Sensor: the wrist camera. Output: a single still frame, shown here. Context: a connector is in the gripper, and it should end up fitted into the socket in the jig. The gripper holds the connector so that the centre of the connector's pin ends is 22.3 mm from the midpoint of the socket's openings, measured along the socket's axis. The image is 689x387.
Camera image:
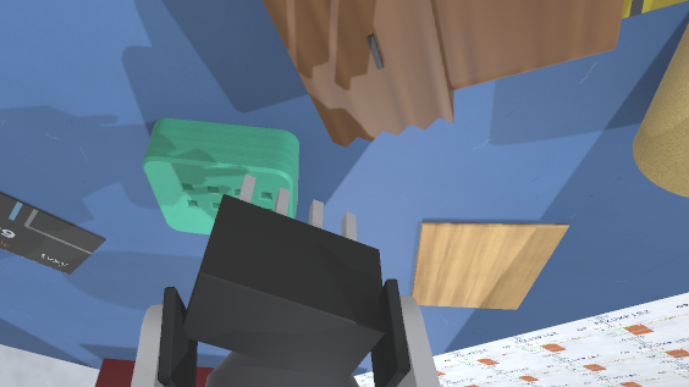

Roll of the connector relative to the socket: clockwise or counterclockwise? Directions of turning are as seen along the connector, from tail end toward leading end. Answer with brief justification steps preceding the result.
Across its leading end, its midline runs from (239, 193) to (345, 231)
Matched to the socket, that would run from (236, 208) to (351, 217)
So it's rolled about 19° clockwise
Final answer: clockwise

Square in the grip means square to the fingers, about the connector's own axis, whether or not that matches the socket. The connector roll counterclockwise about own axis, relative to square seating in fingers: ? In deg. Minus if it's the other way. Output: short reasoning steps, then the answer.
Across its leading end, its midline runs from (239, 193) to (345, 231)
Square in the fingers, that would run from (236, 211) to (351, 214)
So it's rolled about 22° clockwise
Final answer: -22

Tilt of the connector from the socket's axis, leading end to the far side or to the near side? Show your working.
If it were straight, the connector would be seen about 55° from end-on
It's seen about 35° from end-on
Its tail end leans 55 - 35 = 20° to the near side, so its leading end points to the far side
Final answer: far side

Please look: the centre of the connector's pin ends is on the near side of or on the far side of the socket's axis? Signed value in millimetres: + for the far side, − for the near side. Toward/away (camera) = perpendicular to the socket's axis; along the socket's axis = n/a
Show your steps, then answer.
Leading end at (293, 212), socket at (227, 200)
Gap along the axis ≈ 22.3 mm
Pushed straight in, it lands at (305, 139)
Its miss has a component of 76.0 px to the near side
Scale that way ≈ 2.33 px/mm
Offset = 76.0 / 2.33 = 32.6 mm
Final answer: -32.6

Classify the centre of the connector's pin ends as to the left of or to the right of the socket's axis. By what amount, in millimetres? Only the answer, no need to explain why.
right, 17.6 mm

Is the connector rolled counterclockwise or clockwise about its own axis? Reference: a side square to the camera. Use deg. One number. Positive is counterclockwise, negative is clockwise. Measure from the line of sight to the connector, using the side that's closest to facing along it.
-16

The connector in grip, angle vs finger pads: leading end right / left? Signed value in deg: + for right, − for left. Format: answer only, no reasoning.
6

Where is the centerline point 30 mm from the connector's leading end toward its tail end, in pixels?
(282, 306)

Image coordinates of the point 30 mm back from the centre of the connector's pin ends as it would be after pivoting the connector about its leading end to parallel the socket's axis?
(274, 333)

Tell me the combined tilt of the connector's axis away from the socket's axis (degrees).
20°
